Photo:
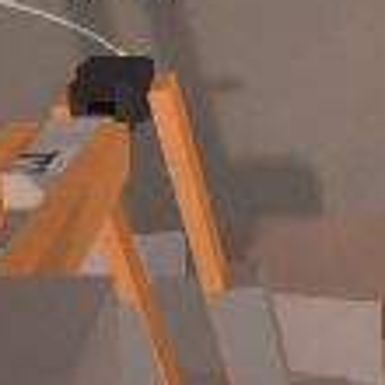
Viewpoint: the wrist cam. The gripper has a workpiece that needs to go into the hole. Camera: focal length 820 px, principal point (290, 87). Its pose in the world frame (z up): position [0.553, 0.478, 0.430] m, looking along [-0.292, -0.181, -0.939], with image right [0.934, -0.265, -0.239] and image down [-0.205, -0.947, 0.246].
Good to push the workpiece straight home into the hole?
Yes. It's lined up and straight, so guide it straight in.

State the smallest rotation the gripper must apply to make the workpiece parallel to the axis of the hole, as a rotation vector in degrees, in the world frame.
[0, 0, 0]

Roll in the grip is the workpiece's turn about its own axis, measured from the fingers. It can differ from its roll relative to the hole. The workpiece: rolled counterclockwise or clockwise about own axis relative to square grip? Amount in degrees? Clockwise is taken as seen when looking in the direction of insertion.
Hard to tell from this view: somewhere between 31° clockwise and 5° counterclockwise. I'd look again from closer, or from another side.

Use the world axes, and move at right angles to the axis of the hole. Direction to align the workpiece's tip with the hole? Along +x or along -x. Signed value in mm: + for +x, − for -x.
0

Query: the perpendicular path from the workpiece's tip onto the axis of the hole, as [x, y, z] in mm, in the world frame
[0.0, 0.0, 0.0]

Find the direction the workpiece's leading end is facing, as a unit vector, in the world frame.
[-0.23, 0.07, -0.97]
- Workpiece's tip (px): (94, 116)
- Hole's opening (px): (101, 108)
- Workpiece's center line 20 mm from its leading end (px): (71, 146)
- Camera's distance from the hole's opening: 19.0 cm
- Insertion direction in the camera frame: [-0.01, -0.25, 0.97]
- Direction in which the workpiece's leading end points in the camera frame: [0.00, -0.26, 0.97]
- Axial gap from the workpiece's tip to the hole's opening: 6 mm
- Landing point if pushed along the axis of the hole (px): (101, 108)
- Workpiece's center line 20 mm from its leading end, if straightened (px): (71, 146)
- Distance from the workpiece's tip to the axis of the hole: 0 mm
